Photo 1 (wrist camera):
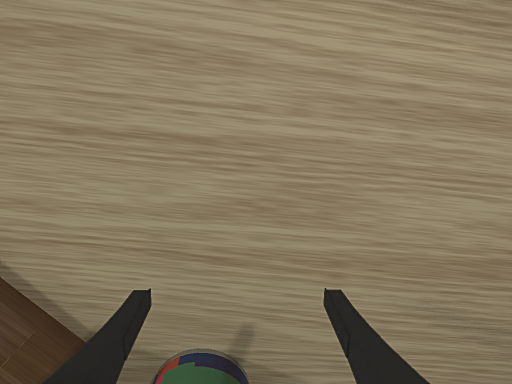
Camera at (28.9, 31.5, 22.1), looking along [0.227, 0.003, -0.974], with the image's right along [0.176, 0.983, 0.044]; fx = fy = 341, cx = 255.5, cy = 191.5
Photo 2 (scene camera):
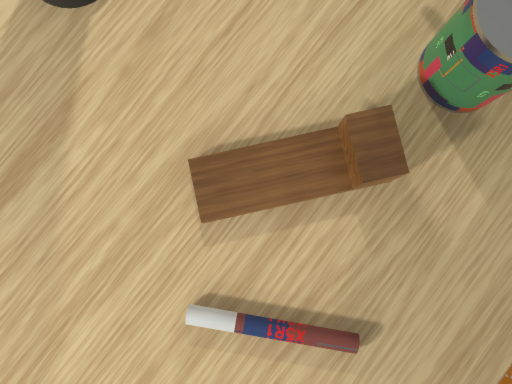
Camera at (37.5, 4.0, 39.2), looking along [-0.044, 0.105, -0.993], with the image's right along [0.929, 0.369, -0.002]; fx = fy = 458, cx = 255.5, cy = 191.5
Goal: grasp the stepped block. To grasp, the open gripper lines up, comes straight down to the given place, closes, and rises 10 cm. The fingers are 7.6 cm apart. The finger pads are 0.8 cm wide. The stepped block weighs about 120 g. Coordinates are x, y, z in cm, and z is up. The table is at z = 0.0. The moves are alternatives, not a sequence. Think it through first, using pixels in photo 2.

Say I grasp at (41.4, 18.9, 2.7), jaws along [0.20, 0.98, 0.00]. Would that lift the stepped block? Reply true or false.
Open fingertips: (342, 131) and (391, 56)
Their height above the table: 2.7 cm
Way in: a finger hits the stepped block at (347, 123).
Answer: false

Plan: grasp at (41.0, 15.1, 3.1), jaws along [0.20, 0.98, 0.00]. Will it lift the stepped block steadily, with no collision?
Open fingertips: (322, 171) and (371, 93)
Their height above the table: 3.1 cm
Way in: clear.
The fingers overlap it by 2.0 cm from their tips.
They meet a corner or a slope.
That's too steep for friction to hold.
Answer: No.
